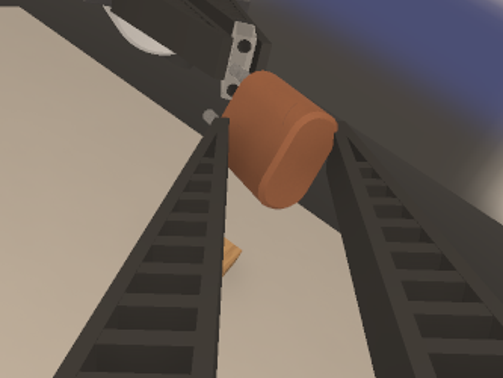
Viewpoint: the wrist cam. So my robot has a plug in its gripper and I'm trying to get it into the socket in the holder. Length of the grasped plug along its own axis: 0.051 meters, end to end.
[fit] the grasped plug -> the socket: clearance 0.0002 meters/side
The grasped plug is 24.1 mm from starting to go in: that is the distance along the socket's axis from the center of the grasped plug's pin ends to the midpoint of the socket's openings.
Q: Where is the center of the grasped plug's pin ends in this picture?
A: (220, 91)

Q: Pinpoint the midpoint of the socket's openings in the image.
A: (238, 68)

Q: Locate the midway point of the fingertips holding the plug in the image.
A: (278, 144)

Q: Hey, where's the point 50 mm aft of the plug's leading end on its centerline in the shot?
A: (300, 163)

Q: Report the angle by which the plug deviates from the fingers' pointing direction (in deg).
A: 31°

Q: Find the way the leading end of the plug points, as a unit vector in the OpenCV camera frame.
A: [-0.49, -0.41, 0.77]

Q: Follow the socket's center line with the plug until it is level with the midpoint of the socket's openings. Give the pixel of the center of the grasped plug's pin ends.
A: (220, 68)

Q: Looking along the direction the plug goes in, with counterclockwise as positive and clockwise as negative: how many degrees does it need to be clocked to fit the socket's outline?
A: 18°

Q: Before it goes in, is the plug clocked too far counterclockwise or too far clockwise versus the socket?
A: clockwise

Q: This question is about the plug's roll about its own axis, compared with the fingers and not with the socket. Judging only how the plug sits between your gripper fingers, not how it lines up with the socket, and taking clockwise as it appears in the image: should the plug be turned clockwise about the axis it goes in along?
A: No

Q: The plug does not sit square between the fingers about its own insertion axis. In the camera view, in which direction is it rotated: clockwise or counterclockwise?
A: Clockwise

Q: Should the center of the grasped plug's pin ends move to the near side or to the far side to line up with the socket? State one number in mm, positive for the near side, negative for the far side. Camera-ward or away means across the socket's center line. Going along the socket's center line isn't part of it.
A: -0.6

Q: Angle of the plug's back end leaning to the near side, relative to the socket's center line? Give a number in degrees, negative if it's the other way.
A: -7

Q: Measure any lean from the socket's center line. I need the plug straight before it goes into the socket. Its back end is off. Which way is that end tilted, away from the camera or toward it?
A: Away from the camera.

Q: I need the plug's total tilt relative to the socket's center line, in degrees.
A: 28°
